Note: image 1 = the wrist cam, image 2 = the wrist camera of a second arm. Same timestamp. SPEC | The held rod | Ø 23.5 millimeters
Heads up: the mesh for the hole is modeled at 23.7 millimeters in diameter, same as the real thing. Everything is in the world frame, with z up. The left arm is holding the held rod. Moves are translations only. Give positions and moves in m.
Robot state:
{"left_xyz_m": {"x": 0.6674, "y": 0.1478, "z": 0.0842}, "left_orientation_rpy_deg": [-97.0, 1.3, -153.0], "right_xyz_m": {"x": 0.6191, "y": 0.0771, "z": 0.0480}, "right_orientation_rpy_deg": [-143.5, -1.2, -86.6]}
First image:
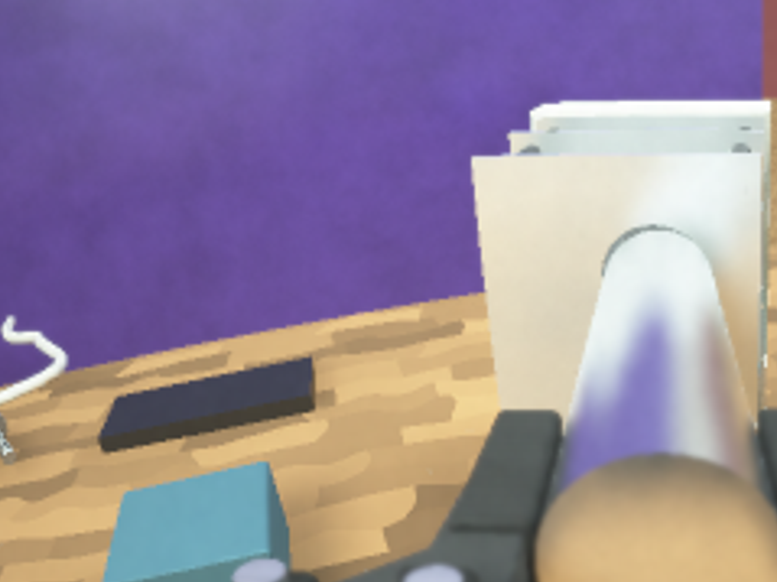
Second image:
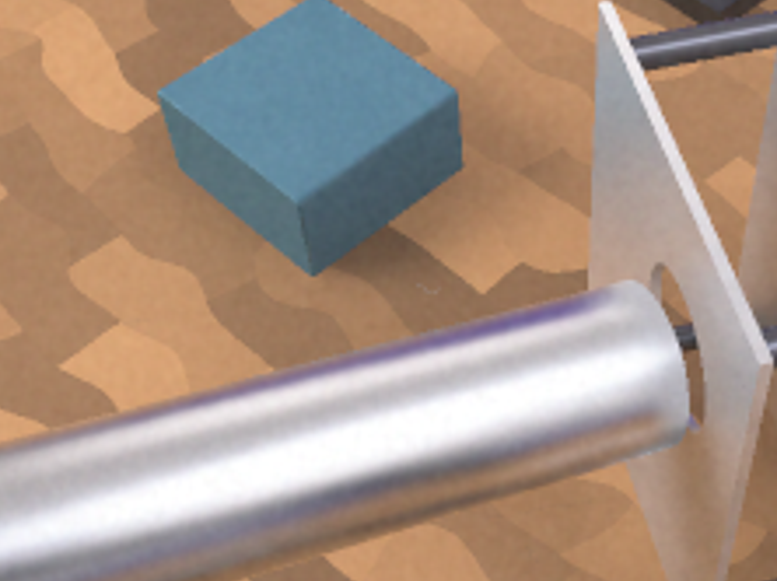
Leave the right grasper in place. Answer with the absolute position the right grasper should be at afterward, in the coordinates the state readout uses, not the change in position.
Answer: {"x": 0.6191, "y": 0.0771, "z": 0.0480}
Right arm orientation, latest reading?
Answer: [-143.5, -1.2, -86.6]
